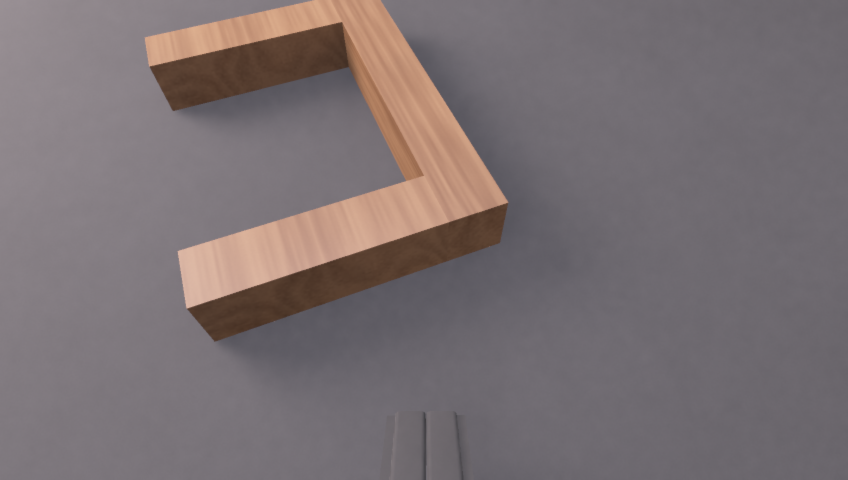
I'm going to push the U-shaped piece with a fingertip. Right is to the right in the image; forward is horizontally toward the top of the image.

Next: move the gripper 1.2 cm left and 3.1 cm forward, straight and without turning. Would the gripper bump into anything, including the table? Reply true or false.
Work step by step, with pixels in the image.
Path of the gripper's tip: [426, 434] to [392, 344]
Height above the table: 1.7 cm to 1.7 cm
Nothing is in the way.
Answer: false

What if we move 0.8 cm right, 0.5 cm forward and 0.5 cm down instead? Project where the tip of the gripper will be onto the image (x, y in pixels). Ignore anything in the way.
[450, 421]

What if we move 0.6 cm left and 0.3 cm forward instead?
[408, 424]

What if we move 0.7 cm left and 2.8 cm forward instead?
[405, 352]
